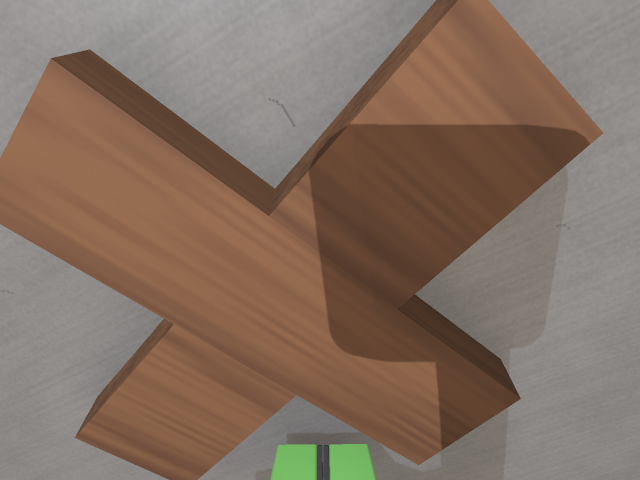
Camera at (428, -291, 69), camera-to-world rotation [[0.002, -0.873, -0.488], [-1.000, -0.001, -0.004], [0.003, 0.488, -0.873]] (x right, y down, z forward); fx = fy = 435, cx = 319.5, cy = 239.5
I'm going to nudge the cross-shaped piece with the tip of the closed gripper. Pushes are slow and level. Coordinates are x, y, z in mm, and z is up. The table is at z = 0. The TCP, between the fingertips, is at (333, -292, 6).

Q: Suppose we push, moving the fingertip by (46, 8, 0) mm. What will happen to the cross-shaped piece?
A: It slides along with almost no turn.

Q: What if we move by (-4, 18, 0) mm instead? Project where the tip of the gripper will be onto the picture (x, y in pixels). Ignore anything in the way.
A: (246, 475)

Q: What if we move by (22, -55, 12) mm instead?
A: (619, 453)
